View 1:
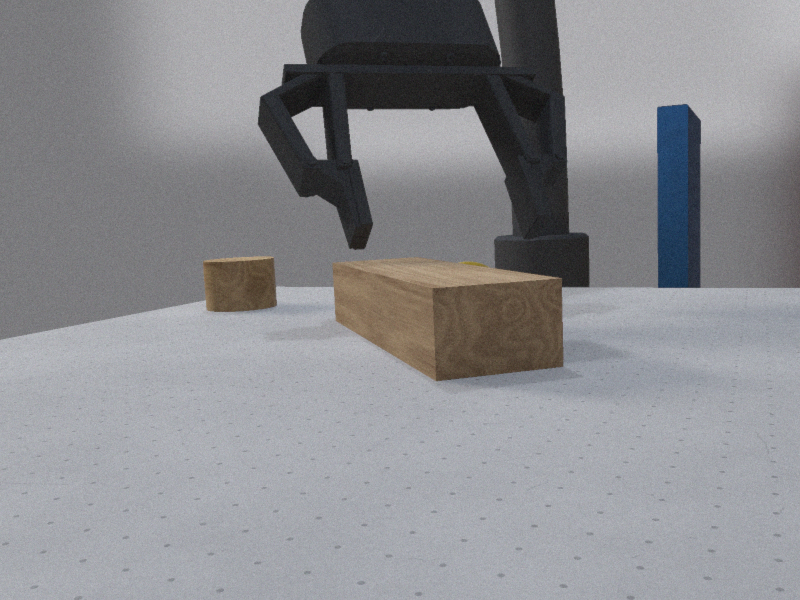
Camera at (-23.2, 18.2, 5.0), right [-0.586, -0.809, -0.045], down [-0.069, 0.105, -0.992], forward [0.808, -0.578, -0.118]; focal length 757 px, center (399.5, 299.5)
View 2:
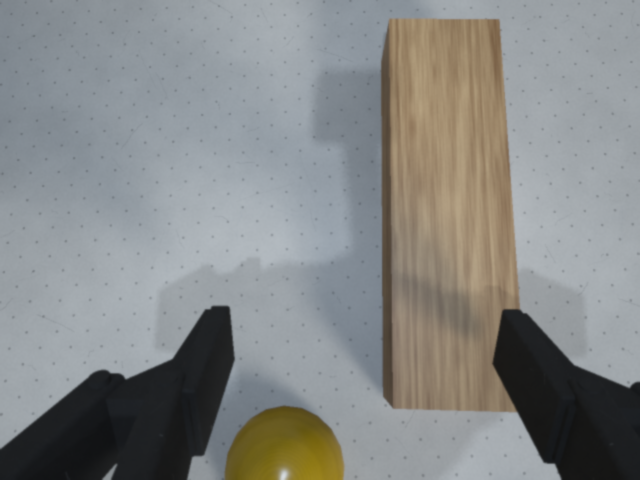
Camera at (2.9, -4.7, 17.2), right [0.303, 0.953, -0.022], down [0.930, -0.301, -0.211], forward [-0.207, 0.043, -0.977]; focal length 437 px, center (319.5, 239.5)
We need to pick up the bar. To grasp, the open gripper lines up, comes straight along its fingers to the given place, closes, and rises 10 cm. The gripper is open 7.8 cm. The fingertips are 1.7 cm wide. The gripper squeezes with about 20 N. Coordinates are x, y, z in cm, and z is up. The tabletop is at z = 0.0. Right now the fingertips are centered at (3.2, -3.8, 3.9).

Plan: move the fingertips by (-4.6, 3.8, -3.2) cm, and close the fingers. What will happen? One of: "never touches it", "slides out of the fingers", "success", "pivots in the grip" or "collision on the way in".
success

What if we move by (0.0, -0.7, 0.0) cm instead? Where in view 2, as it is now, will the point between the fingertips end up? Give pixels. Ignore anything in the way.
(341, 341)

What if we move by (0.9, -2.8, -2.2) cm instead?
(287, 387)
